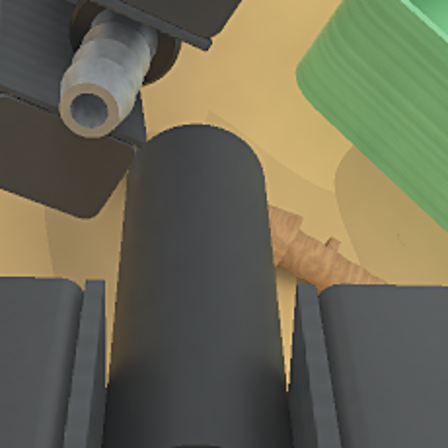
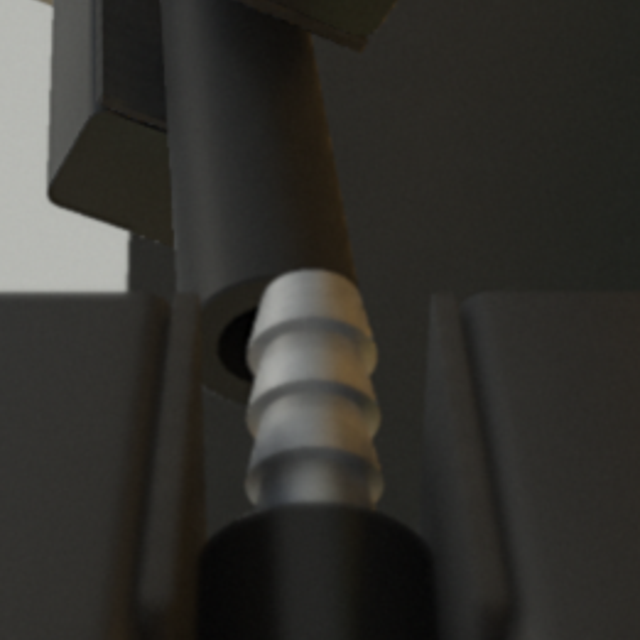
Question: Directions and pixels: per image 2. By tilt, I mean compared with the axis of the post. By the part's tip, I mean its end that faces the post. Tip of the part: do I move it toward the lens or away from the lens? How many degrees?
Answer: Away from the lens, 6°
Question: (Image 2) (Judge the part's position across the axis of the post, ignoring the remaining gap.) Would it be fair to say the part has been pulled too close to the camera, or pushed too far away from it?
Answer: pushed
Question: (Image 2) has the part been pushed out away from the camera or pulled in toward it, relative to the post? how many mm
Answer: pushed out away from the camera, 13.3 mm
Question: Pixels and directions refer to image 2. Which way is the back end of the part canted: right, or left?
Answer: It's canted left.
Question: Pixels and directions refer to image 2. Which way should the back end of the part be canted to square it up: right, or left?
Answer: It should be canted right.
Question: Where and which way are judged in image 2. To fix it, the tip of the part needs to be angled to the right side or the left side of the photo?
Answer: It needs to be angled to the left side.
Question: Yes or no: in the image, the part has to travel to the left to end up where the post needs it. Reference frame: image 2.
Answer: No
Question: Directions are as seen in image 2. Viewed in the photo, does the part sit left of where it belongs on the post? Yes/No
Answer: Yes
